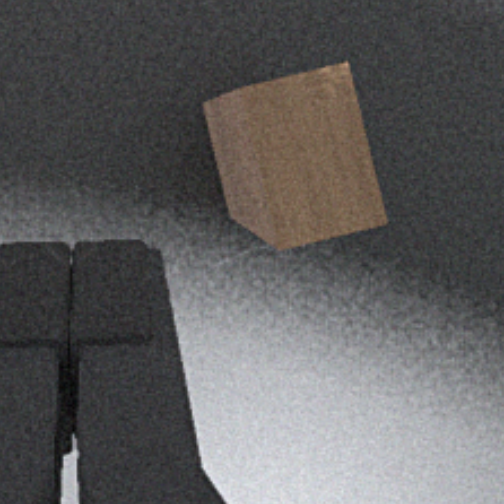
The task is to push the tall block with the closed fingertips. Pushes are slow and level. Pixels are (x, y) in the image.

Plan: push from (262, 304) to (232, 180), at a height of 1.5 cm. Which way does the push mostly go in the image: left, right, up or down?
up

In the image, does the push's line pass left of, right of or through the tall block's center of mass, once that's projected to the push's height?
Left of it

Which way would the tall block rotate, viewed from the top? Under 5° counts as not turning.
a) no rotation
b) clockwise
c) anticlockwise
b
